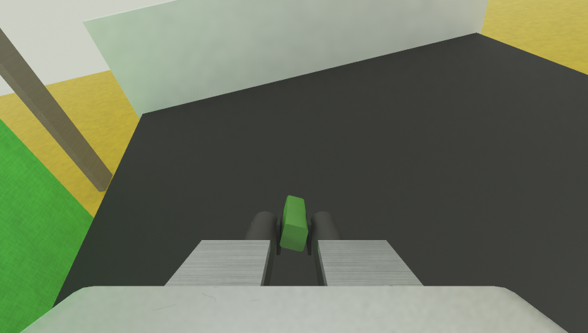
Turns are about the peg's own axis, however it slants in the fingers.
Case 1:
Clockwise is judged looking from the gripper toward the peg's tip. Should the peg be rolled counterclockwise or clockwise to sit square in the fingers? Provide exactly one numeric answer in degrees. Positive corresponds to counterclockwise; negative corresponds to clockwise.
14
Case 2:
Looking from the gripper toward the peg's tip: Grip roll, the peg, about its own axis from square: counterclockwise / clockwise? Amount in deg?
14° clockwise
